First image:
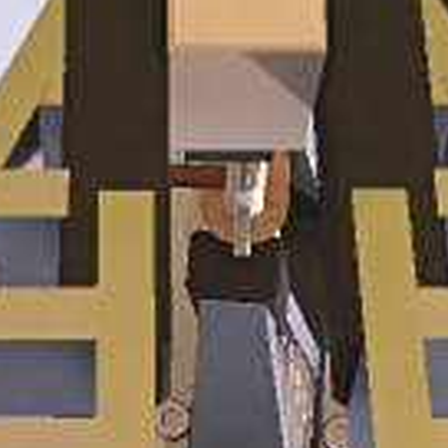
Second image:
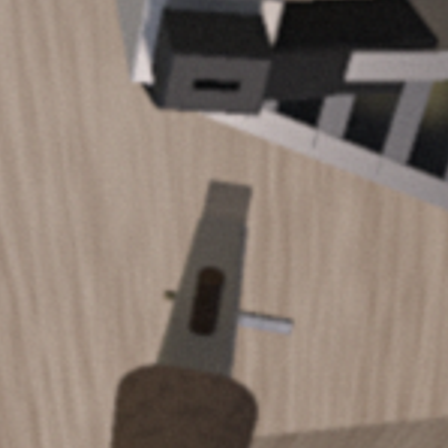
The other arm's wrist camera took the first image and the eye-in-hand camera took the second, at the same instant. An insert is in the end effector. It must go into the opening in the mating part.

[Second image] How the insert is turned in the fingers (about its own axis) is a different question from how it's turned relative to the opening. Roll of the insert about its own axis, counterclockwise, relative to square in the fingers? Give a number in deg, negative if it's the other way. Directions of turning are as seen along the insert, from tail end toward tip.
-3
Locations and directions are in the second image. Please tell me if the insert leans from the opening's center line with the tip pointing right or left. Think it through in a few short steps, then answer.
Tip at (230, 185)
20 mm back along its center line: (197, 351)
If it were straight, that would be at (268, 348)
The difference has a component of 69.7 px left
At about 13.56 px/mm, that's 69.7 / 13.56 = 5.1 mm
Its tail end leans asin(5.1 / 20) = 15° that way, so its tip points right
Answer: Right
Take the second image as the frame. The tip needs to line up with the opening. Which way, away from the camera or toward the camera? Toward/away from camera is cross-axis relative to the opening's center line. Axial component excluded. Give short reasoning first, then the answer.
The second image: tip at (230, 185), opening at (216, 85)
The first image: tip at (244, 159), opening at (227, 103)
Let g be the gap along the axis, d the offset away from the second image's camera, and s the offset to the right in the second image
s ≈ -0.7 mm
In the second image it looks 8.0 mm out along the axis: 0.56 g + 0.83 d = 8.0
In the first image it looks 1.8 mm across the axis (right is positive): 0.97 d - 0.26 s = 1.8
Solving: g = 11.8 mm, d = 1.7 mm
Answer: Toward
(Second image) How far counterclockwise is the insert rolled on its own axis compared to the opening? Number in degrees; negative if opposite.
3
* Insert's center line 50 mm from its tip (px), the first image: (244, 201)
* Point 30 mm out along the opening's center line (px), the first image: (210, 232)
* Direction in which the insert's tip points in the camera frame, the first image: [-0.05, -0.13, -0.99]
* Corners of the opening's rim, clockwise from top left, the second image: (193, 77), (241, 80), (238, 92), (191, 89)
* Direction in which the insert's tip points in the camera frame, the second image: [0.21, -0.76, 0.61]
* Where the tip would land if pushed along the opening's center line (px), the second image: (212, 104)
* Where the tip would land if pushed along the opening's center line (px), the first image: (253, 103)
